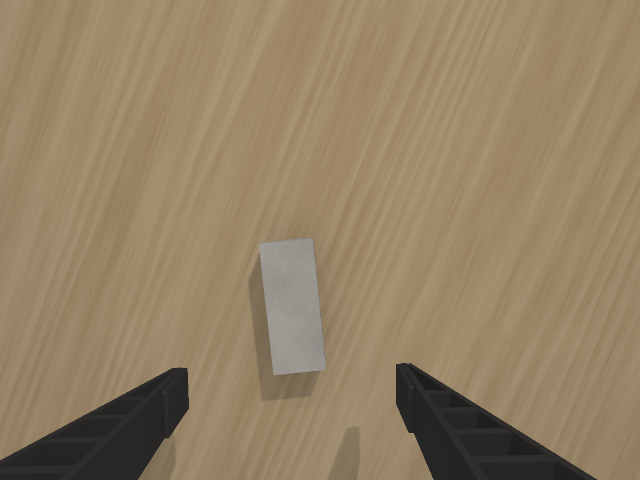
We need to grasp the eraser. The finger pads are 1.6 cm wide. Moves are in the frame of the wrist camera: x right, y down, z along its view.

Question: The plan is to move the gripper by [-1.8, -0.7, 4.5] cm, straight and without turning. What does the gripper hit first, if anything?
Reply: The table

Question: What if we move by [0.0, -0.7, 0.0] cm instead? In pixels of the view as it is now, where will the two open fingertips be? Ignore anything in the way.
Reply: [188, 370] and [395, 366]

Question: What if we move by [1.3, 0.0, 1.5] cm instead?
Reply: [231, 372] and [417, 368]

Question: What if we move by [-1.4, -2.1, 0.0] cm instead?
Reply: [152, 332] and [359, 328]

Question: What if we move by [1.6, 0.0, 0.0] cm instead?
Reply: [231, 387] and [437, 383]

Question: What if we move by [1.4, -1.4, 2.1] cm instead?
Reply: [239, 336] and [417, 332]

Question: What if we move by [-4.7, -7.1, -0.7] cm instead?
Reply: [51, 199] and [270, 195]
